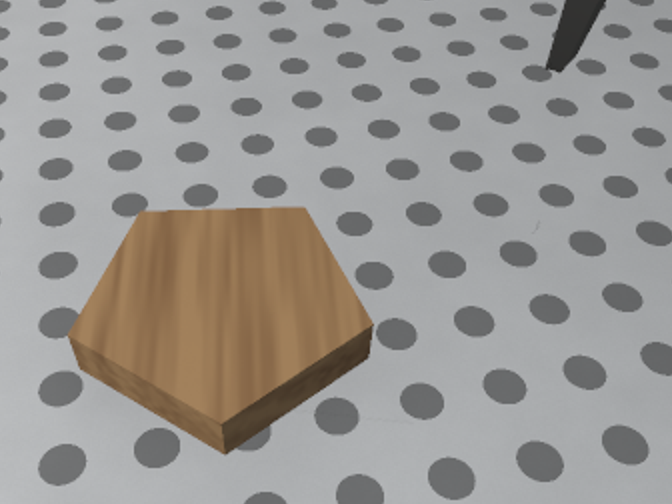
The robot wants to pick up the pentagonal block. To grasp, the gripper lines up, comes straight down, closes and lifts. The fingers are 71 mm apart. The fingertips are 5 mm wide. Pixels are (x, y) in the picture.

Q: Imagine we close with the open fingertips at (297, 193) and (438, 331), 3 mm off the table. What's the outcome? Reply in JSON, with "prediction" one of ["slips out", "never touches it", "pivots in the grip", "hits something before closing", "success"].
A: {"prediction": "never touches it"}
